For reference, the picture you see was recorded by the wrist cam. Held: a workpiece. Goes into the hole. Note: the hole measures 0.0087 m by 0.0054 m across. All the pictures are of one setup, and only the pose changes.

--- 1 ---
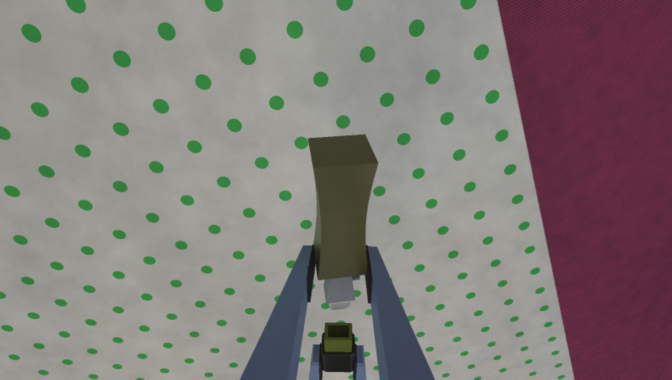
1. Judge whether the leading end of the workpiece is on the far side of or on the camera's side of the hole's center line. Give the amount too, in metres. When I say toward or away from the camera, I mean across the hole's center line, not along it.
far side, 0.002 m

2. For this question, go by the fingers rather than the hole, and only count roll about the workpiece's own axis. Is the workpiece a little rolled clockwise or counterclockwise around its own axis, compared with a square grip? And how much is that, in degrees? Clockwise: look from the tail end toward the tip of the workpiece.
counterclockwise, 9.6 deg

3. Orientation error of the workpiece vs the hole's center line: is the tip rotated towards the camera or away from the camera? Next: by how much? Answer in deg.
0.0 deg
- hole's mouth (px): (338, 331)

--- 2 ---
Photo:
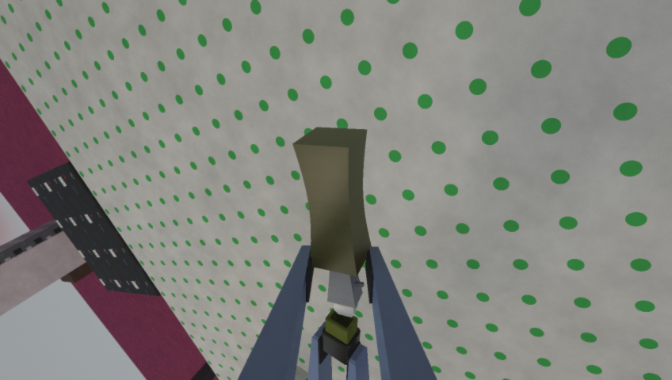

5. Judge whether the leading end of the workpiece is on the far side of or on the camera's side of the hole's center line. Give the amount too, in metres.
camera's side, 0.006 m

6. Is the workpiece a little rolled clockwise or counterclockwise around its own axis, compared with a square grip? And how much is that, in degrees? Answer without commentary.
clockwise, 21.4 deg

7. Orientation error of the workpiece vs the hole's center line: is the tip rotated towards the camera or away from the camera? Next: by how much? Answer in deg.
towards, 9.6 deg
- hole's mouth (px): (341, 318)

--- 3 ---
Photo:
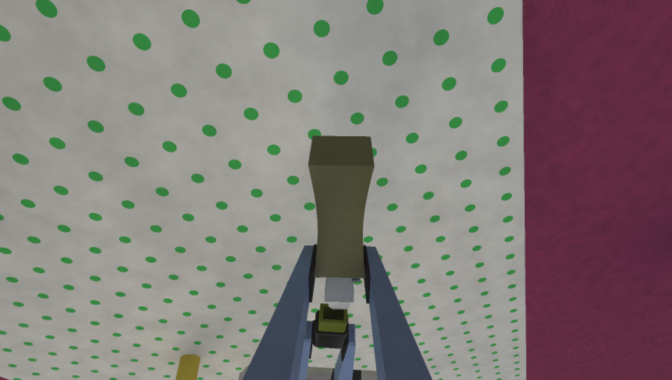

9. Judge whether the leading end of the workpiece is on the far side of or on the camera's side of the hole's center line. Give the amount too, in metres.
camera's side, 0.001 m

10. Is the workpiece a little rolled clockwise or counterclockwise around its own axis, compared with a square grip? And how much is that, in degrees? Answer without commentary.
0.0 deg

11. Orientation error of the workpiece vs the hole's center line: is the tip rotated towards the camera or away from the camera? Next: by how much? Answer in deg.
towards, 7.6 deg
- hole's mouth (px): (333, 313)

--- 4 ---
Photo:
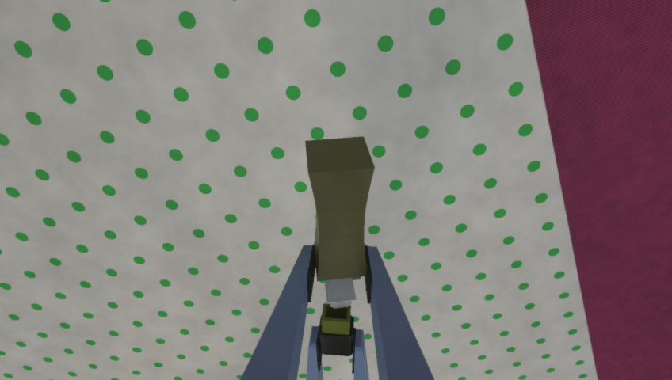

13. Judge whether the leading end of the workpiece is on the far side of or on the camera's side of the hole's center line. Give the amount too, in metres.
0.000 m

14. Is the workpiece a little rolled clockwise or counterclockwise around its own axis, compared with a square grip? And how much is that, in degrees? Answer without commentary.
counterclockwise, 7.8 deg

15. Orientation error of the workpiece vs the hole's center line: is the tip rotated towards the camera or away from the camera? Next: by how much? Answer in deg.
away, 2.0 deg
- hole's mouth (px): (336, 312)

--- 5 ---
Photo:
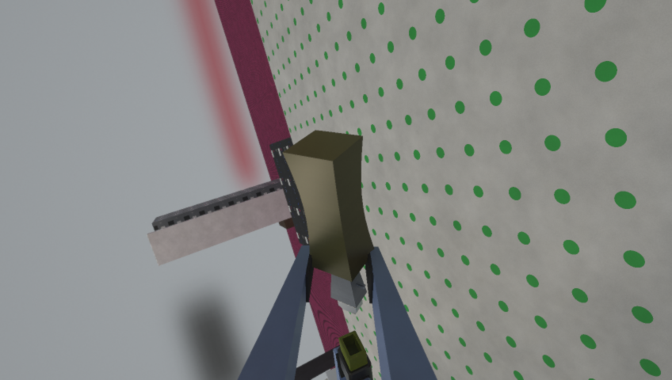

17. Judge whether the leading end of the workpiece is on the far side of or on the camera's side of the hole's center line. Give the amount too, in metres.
far side, 0.001 m

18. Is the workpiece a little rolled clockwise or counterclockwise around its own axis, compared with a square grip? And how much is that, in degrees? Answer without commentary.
clockwise, 31.6 deg

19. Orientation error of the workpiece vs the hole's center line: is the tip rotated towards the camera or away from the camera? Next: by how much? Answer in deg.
towards, 3.2 deg
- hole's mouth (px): (351, 344)
